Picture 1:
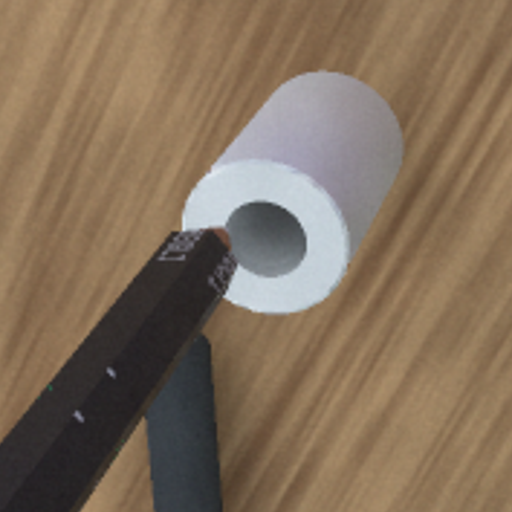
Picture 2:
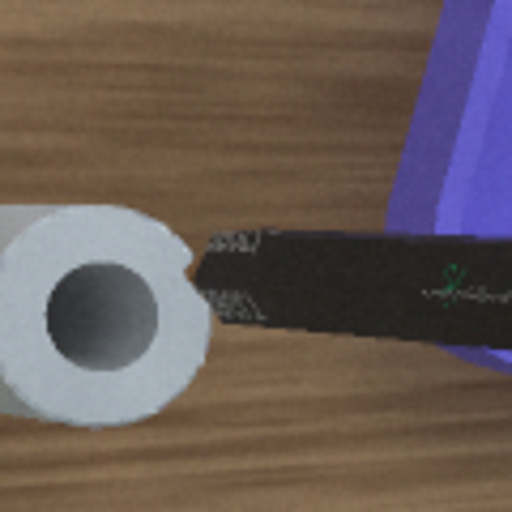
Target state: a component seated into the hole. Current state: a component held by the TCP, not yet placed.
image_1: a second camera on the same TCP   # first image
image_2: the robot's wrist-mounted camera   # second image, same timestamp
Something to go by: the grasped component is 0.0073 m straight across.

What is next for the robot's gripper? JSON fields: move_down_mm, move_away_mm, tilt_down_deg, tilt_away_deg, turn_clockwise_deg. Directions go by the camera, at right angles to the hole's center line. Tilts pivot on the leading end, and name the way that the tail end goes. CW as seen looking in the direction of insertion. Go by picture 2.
{"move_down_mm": 3.7, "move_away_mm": -2.5, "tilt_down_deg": 0, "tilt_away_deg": -1, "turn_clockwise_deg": 0}
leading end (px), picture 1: (223, 229)
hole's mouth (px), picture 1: (265, 239)
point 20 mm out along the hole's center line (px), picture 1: (218, 310)
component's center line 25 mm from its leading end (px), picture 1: (155, 322)
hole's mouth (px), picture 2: (102, 316)
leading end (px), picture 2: (187, 272)
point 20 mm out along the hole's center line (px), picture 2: (208, 326)
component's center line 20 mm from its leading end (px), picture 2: (306, 280)
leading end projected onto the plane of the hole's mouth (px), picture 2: (140, 269)
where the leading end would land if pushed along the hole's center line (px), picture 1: (245, 199)
